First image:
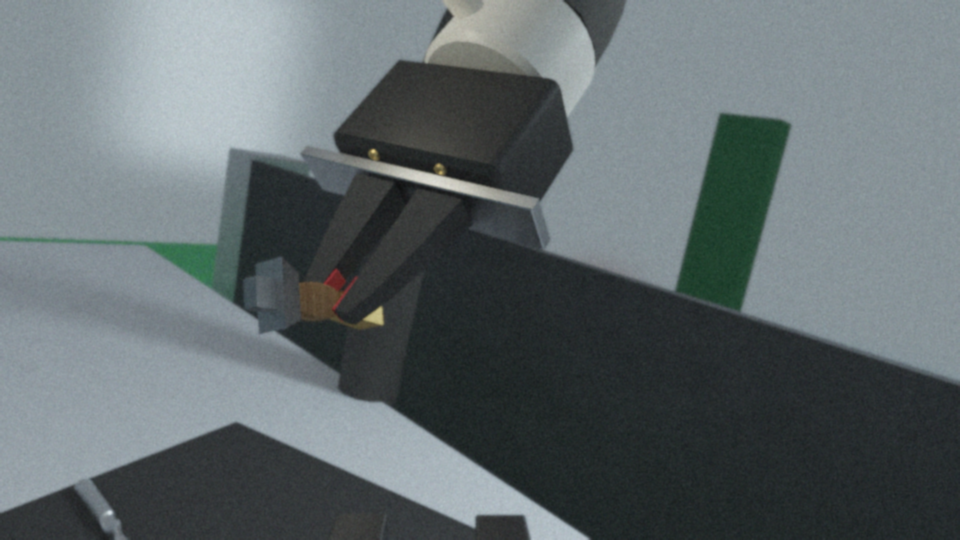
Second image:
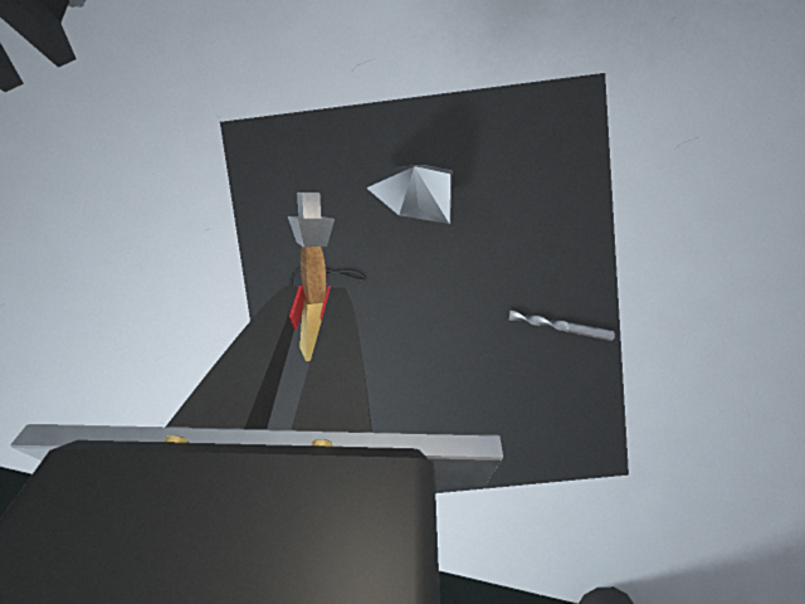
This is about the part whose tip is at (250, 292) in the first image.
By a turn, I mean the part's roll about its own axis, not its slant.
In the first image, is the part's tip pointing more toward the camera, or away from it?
toward
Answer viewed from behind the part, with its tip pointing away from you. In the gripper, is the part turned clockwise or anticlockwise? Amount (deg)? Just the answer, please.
26.8° clockwise
